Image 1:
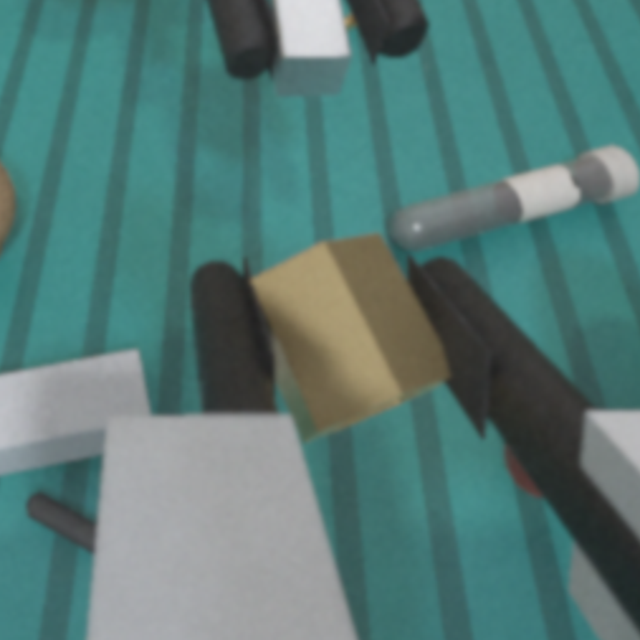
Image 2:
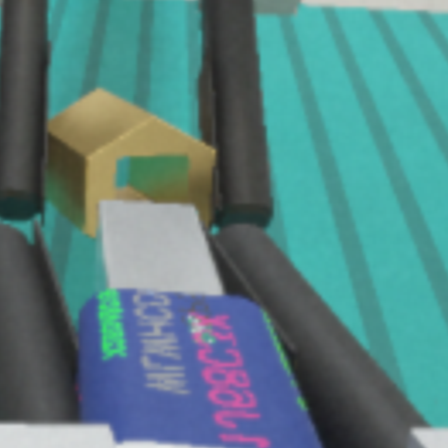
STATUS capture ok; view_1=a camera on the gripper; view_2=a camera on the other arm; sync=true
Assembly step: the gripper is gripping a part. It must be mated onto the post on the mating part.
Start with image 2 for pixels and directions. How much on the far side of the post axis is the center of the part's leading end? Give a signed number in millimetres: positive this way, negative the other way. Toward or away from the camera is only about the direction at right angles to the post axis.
+7.1
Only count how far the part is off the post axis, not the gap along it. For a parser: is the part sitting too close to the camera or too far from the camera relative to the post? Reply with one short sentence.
It is too far from the camera.
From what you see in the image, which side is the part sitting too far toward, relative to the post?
The right
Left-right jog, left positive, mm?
2.7 mm
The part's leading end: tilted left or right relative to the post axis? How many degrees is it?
Right, 20 degrees
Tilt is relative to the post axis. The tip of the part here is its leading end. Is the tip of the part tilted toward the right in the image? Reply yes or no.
yes
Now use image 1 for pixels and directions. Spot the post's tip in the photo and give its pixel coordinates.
(312, 76)
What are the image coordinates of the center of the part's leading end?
(308, 268)
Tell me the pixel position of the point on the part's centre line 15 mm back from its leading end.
(350, 354)
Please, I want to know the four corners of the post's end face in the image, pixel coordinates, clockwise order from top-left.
(282, 56), (352, 54), (339, 95), (274, 96)
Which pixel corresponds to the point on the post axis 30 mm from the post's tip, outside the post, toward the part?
(336, 221)
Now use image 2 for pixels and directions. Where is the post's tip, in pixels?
(144, 246)
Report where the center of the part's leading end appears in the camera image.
(151, 193)
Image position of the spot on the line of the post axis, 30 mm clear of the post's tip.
(128, 168)
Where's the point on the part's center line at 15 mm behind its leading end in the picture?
(115, 168)
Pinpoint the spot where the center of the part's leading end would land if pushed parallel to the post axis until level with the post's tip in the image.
(175, 290)
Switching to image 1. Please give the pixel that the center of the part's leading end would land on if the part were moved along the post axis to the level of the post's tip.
(284, 95)
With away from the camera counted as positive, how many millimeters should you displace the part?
-5.0 mm
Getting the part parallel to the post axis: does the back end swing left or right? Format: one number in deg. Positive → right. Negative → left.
-18
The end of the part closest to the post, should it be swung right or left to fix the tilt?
It should be swung right.
